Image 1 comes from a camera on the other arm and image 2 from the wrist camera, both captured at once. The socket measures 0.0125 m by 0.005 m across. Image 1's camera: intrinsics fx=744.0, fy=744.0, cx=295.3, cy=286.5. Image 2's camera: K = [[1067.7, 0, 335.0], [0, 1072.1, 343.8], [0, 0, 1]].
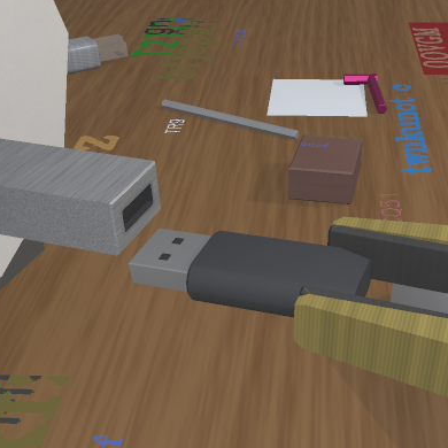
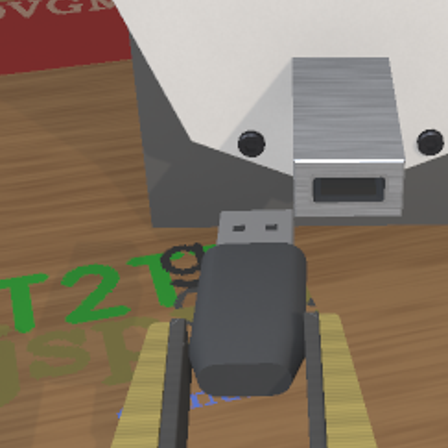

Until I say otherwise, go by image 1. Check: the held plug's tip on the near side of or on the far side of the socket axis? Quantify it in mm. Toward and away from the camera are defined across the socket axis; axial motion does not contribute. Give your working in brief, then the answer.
Image 1: leading end at [145, 254], socket at [138, 207]
Image 2: leading end at [257, 221], socket at [348, 189]
Let g be the gap along the axis, d the offset away from image 1's camera, and s the offset downward in image 1
s ≈ 8.8 mm
In image 1 it looks 2.5 mm out along the axis: 0.89 g + 0.45 d - 0.01 s = 2.5
In image 2 it looks -15.6 mm across the axis (right is positive): 0.77 d - 0.64 s = -15.6
Solving: g = 9.5 mm, d = -12.9 mm
Final answer: near side, 12.9 mm
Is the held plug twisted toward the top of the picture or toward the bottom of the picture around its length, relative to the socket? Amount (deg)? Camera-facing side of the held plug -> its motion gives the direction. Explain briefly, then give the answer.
Across its leading end, its midline runs from [143, 244] to [147, 264]
Matched to the socket, that would run from [143, 244] to [147, 265]
So it's rolled about 2° toward the bottom of the picture
Final answer: down, 2°
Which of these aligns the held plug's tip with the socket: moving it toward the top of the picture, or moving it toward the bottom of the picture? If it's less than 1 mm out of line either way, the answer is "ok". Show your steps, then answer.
Leading end at [145, 254], socket at [138, 207]
Gap along the axis ≈ 9.5 mm
Pushed straight in, it lands at [99, 246]
Its miss has a component of 45.1 px toward the bottom of the picture
Scale that way ≈ 5.14 px/mm
Offset = 45.1 / 5.14 = 8.8 mm
Final answer: up
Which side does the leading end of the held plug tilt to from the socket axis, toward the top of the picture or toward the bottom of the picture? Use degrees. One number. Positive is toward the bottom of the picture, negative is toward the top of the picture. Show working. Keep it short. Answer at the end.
Leading end at [145, 254]
30 mm back along its center line: [300, 279]
If it were straight, that would be at [301, 282]
The difference has a component of 3.7 px toward the top of the picture
At about 5.78 px/mm, that's 3.7 / 5.78 = 0.6 mm
Its rear end leans asin(0.6 / 30) = 1° that way, so its leading end points toward the bottom of the picture
Final answer: 1
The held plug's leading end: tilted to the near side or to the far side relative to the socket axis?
far side
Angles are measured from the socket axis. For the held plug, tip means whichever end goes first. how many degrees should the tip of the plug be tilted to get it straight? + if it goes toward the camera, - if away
+2°
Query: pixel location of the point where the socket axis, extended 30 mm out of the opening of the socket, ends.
[278, 230]
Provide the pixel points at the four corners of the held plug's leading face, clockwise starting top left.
[158, 227], [162, 247], [131, 283], [127, 262]
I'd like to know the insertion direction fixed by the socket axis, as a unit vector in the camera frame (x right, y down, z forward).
[-0.95, -0.17, 0.24]
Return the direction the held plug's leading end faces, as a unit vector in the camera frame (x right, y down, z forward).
[-0.95, -0.15, 0.28]
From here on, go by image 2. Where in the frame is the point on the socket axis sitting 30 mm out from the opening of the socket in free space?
[357, 296]
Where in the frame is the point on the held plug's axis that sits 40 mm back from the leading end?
[245, 375]
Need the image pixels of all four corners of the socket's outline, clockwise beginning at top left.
[312, 177], [385, 177], [384, 201], [312, 202]
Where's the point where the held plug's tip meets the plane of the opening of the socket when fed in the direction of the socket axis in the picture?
[258, 190]
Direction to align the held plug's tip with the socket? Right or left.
right
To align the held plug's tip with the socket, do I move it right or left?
right
